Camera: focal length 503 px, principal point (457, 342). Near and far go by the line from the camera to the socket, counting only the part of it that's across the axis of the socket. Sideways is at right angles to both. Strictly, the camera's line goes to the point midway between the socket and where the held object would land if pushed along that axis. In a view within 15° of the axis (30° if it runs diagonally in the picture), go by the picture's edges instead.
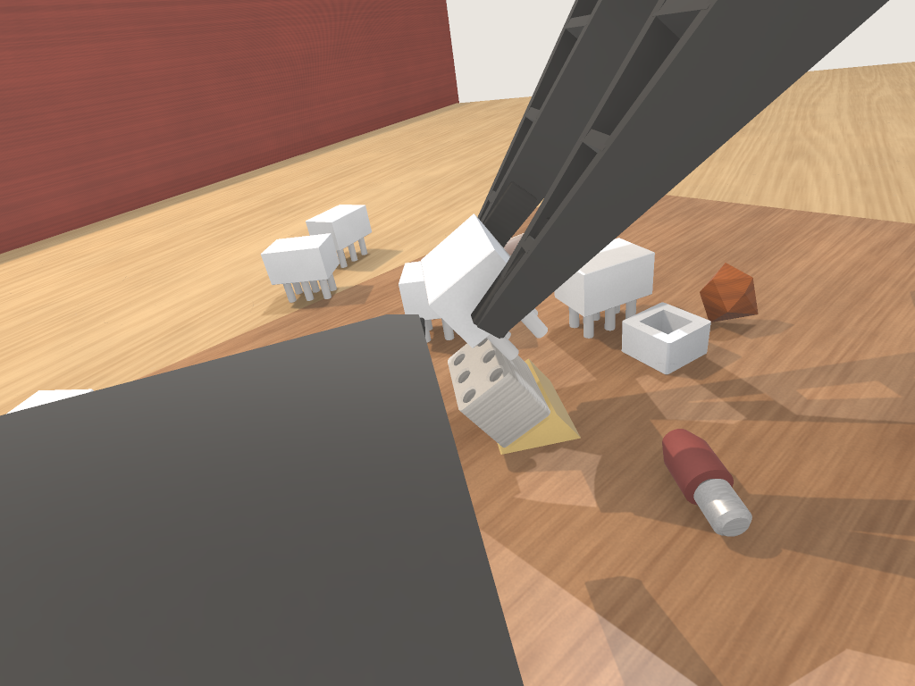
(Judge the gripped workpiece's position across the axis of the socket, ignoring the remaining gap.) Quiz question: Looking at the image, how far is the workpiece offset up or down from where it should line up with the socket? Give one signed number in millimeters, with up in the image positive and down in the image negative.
+20.7 mm
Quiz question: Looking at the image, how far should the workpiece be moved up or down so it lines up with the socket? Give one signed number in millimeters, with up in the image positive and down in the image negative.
-20.7 mm
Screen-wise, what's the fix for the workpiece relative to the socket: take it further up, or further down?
Take it further down on the screen.
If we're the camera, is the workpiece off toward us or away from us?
toward us
